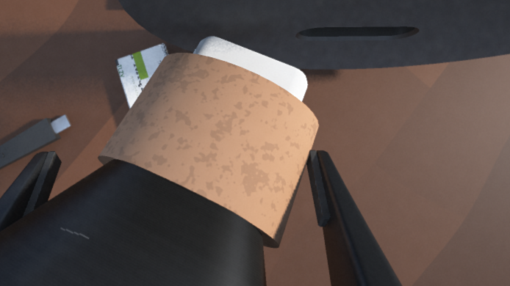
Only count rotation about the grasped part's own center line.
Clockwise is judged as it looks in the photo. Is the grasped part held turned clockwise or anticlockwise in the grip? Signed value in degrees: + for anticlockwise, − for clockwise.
-3
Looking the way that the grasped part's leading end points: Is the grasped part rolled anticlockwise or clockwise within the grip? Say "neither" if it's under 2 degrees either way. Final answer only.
Clockwise
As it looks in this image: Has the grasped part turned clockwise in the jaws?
Yes
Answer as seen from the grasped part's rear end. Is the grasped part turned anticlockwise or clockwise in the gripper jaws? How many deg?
Clockwise, 3 degrees
